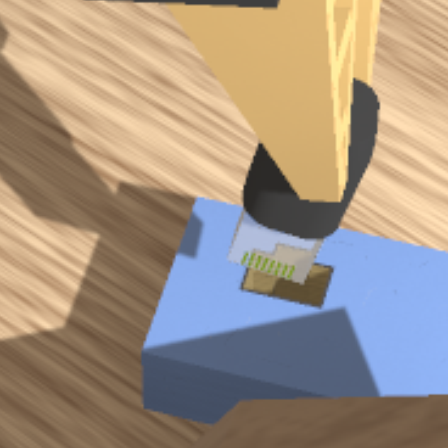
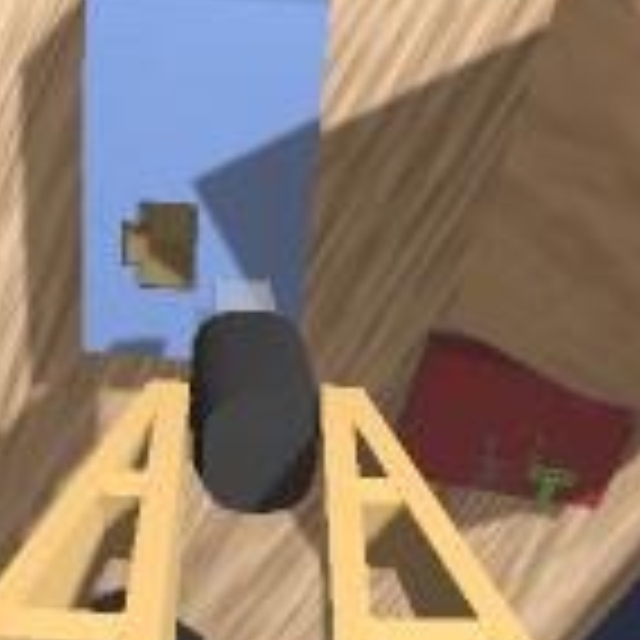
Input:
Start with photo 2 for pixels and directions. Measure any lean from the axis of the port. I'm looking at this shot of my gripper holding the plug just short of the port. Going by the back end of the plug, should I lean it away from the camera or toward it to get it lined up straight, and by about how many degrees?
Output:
Away from the camera, 12°

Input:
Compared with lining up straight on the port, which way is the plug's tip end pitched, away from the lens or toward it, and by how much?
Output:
Away from the lens, 12°

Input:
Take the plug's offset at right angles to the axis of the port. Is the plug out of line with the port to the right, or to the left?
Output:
right

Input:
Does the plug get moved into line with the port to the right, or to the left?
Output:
left

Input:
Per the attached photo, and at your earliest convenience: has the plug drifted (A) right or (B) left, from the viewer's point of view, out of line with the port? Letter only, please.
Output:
A

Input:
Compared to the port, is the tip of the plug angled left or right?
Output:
Left.

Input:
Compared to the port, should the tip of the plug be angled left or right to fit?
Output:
Right.

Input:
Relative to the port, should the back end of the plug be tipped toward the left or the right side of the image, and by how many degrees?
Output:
Toward the left side, 2 degrees
